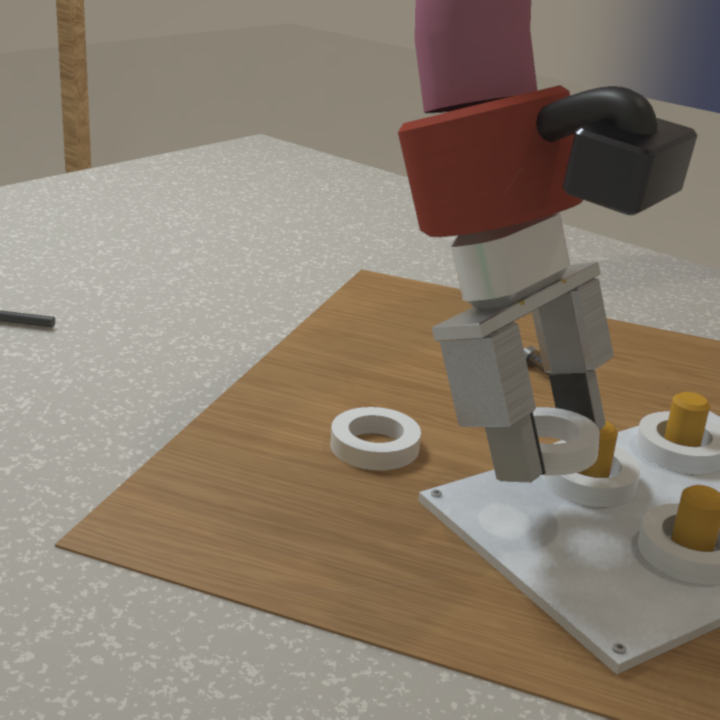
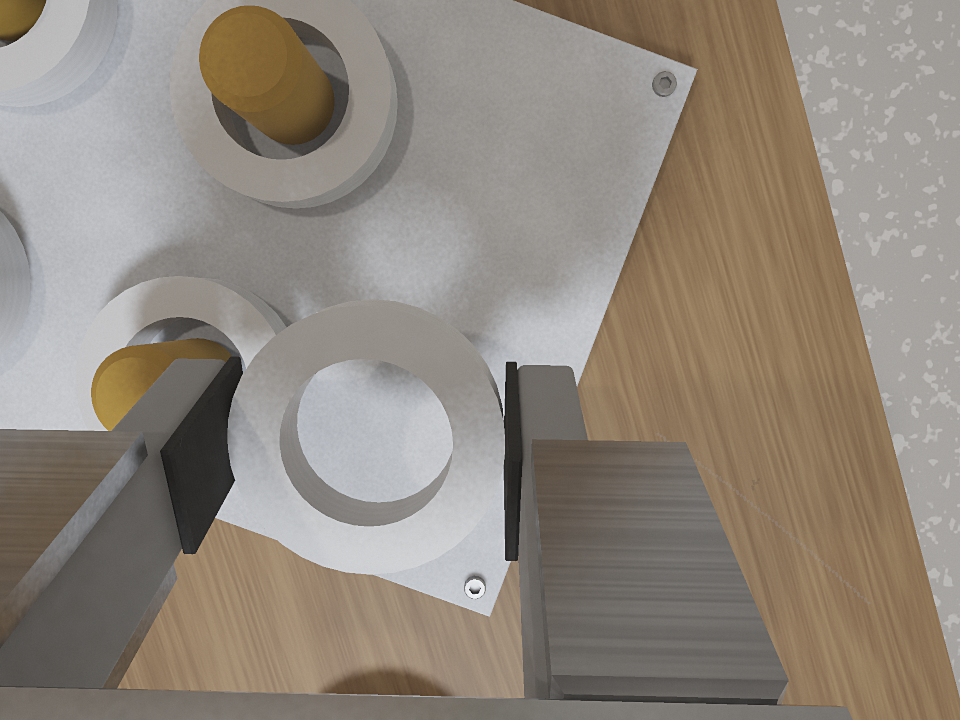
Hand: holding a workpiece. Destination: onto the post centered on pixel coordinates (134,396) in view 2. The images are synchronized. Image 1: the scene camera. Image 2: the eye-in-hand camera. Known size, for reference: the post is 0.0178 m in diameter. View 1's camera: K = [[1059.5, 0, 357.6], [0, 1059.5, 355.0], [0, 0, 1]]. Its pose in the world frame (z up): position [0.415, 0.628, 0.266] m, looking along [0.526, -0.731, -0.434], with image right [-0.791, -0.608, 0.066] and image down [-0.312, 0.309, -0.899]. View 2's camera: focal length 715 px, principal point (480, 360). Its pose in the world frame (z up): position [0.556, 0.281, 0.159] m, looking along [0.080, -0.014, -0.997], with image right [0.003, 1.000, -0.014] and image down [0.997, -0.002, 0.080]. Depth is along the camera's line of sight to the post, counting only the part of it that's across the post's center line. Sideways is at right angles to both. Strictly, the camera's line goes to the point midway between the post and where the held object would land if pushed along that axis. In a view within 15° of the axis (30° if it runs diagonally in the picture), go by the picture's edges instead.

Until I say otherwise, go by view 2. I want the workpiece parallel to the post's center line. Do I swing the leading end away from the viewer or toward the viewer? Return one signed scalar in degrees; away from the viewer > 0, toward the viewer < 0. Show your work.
Leading end at (376, 426)
10 mm back along its center line: (366, 443)
If it were straight, that would be at (366, 437)
The difference has a component of 2.5 px away from the viewer
At about 6.3 px/mm, that's 2.5 / 6.3 = 0.4 mm
Its back end leans asin(0.4 / 10) = 2° that way, so its leading end points toward the viewer
Answer: 2

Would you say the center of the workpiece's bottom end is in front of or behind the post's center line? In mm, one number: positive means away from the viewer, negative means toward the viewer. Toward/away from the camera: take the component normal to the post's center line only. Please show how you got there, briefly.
View 2: leading end at (376, 426), post at (134, 396)
View 1: leading end at (545, 451), post at (599, 426)
Let g be the gap along the axis, d the offset away from view 2's camera, and s the offset downward in view 2
s ≈ 22.2 mm
In view 2 it looks -34.4 mm out along the axis: 0.46 g + 0.87 d - 0.15 s = -34.4
In view 1 it looks -14.9 mm out along the axis: 0.88 g + 0.47 d - 0.03 s = -14.9
Solving: g = 4.0 mm, d = -37.8 mm
Answer: -37.8

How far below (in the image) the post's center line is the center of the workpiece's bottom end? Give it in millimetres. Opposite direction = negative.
22.2
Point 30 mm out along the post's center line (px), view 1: (610, 367)
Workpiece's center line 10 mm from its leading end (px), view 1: (546, 430)
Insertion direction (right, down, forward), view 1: [-0.07, 0.90, 0.43]
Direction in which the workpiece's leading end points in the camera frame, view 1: [0.01, 0.92, 0.38]
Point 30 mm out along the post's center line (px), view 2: (24, 425)
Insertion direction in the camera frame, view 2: [0.01, -0.08, 1.00]
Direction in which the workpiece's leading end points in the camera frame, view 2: [0.01, -0.18, 0.98]
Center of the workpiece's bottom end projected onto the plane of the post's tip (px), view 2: (379, 423)
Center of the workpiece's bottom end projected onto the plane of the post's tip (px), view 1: (544, 458)
